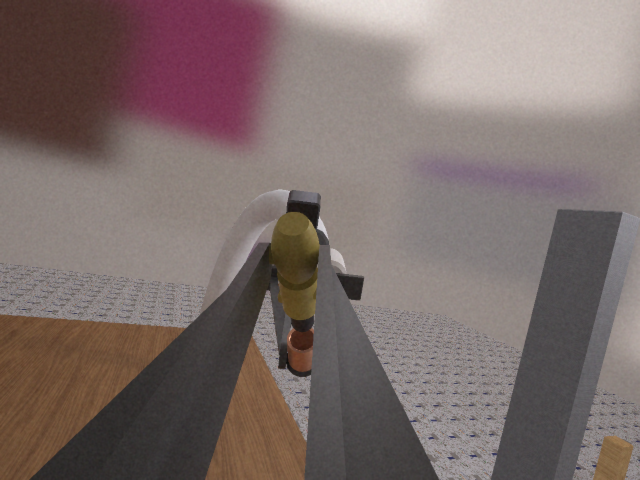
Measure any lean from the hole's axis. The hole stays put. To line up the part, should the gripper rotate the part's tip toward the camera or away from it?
Rotate the tip 7° toward the camera.
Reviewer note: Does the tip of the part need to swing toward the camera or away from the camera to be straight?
The tip needs to swing 7° toward the camera.
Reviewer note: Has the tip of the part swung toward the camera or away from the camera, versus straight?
The tip has swung 7° away from the camera.
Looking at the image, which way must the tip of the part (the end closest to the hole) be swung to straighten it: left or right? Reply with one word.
left
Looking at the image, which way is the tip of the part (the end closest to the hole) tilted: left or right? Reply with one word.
right
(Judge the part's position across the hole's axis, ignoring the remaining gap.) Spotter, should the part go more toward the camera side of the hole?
Yes
